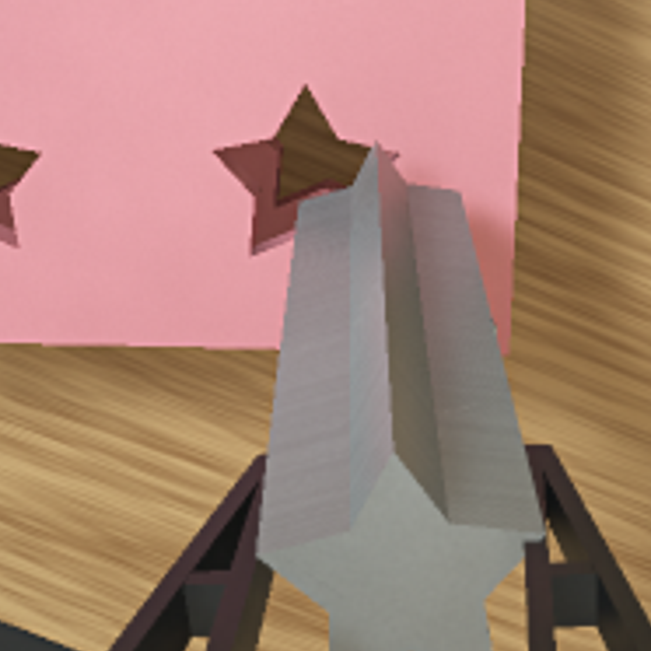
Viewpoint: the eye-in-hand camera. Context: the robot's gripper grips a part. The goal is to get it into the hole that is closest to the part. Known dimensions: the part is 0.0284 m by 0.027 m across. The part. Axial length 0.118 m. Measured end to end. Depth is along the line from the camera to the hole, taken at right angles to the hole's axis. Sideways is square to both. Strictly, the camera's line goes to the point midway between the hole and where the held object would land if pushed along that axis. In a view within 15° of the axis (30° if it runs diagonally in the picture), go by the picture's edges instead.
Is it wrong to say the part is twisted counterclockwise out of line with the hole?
No
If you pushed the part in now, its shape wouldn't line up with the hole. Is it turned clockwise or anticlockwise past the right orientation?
It's turned anticlockwise past it.
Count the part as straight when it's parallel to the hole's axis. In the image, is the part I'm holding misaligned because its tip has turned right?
No
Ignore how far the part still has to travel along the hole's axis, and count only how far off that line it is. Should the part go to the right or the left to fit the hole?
It should go to the left.
